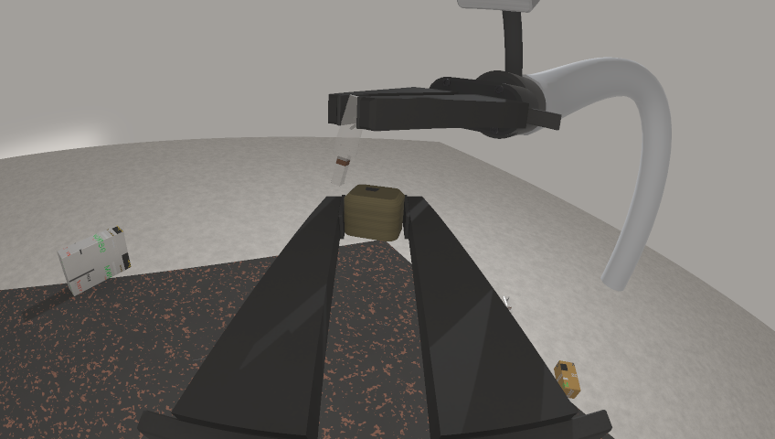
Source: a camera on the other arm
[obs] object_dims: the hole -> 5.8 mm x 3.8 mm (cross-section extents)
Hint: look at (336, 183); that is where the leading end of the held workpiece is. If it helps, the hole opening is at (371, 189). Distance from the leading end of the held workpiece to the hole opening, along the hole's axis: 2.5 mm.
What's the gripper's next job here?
Swing the held workpiece's tail end 13 degrees to the left and 5 degrees further from the camera, pivoting on its tip. Twist it 4 degrees clockwise, as seen from its tail end. Shift the held workpiece 14 mm to the right and 1 mm further from the camera. Then slide it straight in.
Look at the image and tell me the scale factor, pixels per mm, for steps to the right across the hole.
2.6
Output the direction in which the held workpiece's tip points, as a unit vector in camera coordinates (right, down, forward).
[-0.29, 0.85, 0.45]
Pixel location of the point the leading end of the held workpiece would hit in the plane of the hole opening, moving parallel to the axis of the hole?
(336, 189)
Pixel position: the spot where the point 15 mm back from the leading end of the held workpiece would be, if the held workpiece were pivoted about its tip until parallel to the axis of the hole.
(336, 144)
